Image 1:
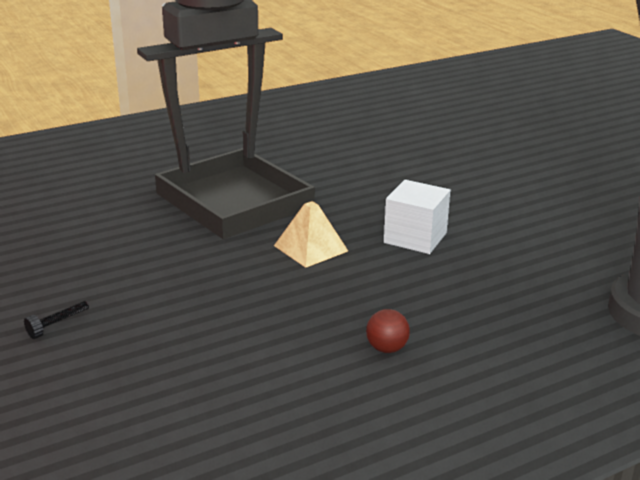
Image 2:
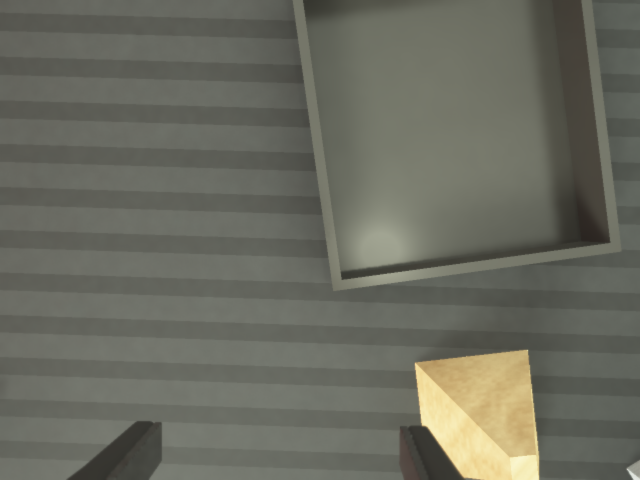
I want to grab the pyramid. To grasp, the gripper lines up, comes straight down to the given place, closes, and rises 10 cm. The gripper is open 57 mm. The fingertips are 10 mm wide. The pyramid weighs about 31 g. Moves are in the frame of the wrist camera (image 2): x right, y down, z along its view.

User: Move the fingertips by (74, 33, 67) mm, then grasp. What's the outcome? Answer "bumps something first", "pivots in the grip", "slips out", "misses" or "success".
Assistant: success

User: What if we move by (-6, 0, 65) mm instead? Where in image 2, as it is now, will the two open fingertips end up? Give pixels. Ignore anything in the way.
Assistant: (207, 365) and (355, 367)

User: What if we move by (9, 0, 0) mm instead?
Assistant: (199, 440) and (435, 444)

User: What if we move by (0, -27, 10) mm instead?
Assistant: (175, 320) and (392, 323)

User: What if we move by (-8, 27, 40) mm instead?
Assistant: (182, 466) and (354, 469)

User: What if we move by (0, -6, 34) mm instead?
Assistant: (200, 374) and (380, 377)

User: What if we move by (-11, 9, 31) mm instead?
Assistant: (164, 426) and (347, 428)

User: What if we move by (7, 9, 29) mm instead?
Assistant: (220, 426) and (406, 429)
